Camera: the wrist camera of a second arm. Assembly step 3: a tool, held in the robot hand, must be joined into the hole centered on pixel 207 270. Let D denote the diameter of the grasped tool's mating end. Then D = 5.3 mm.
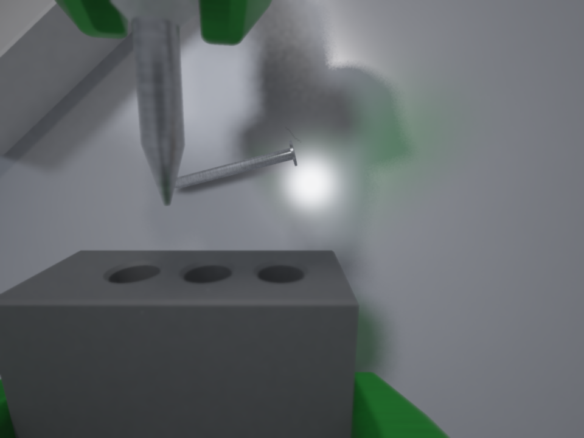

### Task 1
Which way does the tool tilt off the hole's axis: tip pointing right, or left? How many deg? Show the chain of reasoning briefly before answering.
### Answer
Tip at (167, 204)
20 mm back along its center line: (156, 41)
If it were straight, that would be at (152, 40)
The difference has a component of 4.2 px right
At about 9.03 px/mm, that's 4.2 / 9.03 = 0.5 mm
Its tail end leans asin(0.5 / 20) = 1° that way, so its tip points left
Answer: Left, 1°

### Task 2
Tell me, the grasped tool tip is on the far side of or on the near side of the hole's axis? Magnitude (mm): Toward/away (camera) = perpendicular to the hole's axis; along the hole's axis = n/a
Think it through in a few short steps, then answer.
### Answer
Tip at (167, 204), hole at (207, 270)
Gap along the axis ≈ 12.3 mm
Pushed straight in, it lands at (174, 289)
Its miss has a component of 14.0 px to the near side
Scale that way ≈ 2.75 px/mm
Offset = 14.0 / 2.75 = 5.1 mm
Answer: Near side, 5.1 mm

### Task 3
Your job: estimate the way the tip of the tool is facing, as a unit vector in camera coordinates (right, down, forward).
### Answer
[-0.02, 0.98, 0.21]

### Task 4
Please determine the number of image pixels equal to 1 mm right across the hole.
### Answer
6.3
